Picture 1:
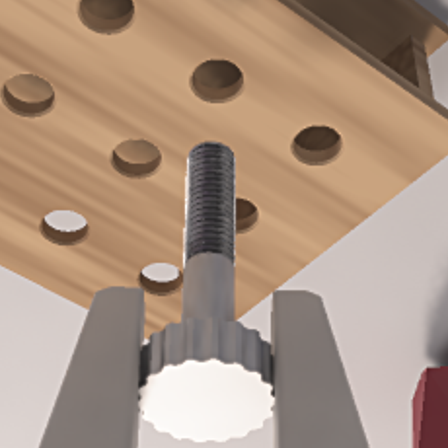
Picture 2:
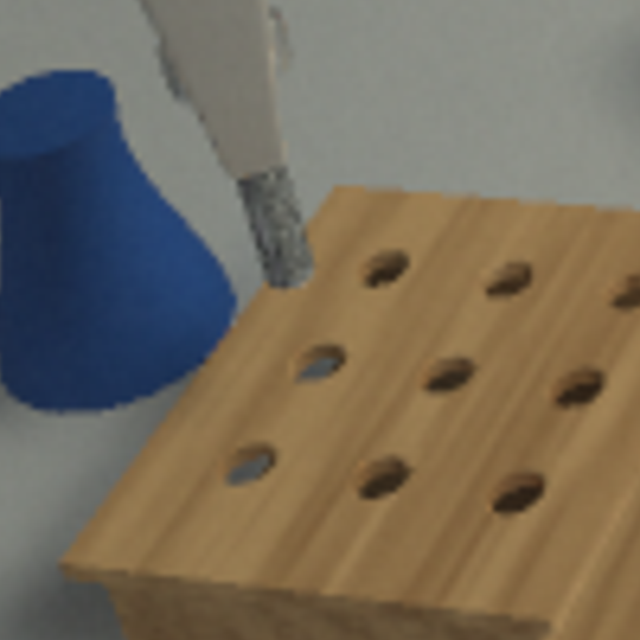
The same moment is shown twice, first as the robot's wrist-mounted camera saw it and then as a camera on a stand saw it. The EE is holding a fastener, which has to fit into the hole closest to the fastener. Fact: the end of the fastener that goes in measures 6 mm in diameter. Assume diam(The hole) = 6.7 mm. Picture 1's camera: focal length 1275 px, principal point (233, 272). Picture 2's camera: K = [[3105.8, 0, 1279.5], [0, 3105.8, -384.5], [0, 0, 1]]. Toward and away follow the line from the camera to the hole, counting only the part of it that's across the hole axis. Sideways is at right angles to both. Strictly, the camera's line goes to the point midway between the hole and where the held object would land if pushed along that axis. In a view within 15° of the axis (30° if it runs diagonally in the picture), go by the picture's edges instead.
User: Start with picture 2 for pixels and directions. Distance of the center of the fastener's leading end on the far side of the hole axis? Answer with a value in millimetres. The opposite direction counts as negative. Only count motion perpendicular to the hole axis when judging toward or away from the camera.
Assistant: -1
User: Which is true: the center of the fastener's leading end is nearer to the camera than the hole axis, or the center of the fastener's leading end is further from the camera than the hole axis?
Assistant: nearer
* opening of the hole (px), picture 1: (217, 81)
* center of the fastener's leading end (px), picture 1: (211, 157)
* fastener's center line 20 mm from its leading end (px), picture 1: (208, 279)
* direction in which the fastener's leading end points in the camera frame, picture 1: [0.00, -0.74, 0.67]
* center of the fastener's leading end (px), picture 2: (291, 275)
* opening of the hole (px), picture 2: (317, 361)
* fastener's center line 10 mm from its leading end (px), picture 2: (272, 211)
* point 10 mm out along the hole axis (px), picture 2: (298, 300)
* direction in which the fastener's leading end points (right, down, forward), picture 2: [0.07, 0.87, 0.49]
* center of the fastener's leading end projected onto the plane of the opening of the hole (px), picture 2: (318, 364)
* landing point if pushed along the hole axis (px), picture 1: (211, 81)
